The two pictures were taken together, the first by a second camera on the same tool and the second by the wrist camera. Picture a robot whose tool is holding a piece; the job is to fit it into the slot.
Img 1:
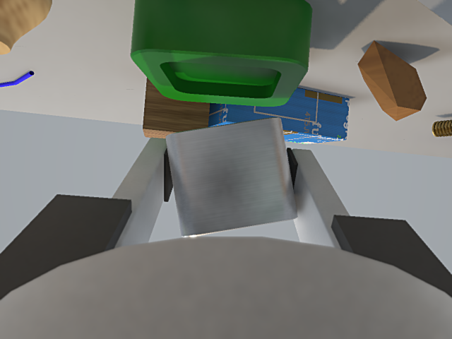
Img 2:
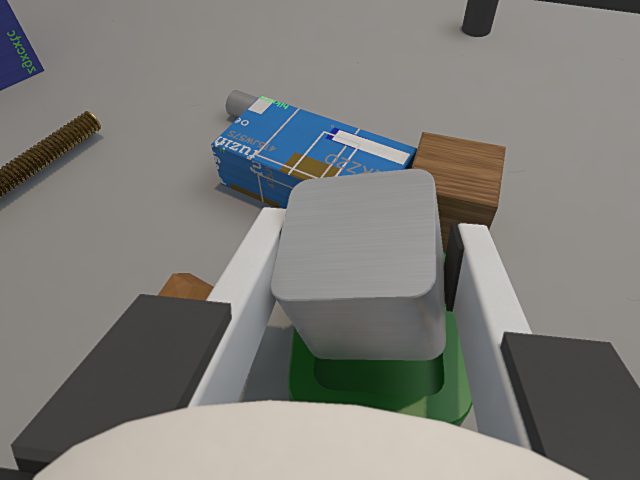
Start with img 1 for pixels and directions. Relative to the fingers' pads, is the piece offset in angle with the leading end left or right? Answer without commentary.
left
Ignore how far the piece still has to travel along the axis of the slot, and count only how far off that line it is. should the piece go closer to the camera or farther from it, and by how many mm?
closer to the camera, 1.6 mm
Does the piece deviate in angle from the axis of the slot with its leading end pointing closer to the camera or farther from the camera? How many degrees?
1 degree farther
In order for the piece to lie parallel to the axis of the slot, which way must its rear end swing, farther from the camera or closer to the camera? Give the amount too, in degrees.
1 degree farther
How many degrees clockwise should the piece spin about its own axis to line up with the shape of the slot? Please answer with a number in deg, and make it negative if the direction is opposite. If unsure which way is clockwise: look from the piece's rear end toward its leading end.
-3
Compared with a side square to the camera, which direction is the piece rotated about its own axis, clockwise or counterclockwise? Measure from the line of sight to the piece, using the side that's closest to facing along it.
clockwise
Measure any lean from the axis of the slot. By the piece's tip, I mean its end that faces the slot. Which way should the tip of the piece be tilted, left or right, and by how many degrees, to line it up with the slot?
Right, 14 degrees
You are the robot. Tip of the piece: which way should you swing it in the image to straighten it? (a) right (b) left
a
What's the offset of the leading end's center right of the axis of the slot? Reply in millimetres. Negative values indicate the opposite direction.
1.8
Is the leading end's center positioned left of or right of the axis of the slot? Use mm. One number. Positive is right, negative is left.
1.8
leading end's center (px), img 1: (222, 133)
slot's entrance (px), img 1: (222, 83)
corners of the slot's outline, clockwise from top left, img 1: (155, 60), (284, 69), (270, 99), (177, 92)
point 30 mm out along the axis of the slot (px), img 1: (216, 158)
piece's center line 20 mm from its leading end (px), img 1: (230, 183)
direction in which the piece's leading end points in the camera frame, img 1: [-0.16, -0.99, 0.05]
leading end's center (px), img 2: (377, 298)
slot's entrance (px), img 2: (378, 332)
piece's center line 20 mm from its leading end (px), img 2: (365, 263)
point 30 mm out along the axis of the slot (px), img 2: (385, 286)
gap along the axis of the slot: 19.9 mm
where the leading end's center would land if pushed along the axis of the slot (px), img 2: (373, 327)
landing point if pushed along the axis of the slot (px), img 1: (226, 84)
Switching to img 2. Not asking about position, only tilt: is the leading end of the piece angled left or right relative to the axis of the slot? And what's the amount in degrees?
14 degrees right
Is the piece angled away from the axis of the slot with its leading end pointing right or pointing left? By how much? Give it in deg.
14 degrees right
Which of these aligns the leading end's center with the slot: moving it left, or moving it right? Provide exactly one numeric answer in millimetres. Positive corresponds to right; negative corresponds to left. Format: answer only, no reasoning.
1.9
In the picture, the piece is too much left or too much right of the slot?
Too much left
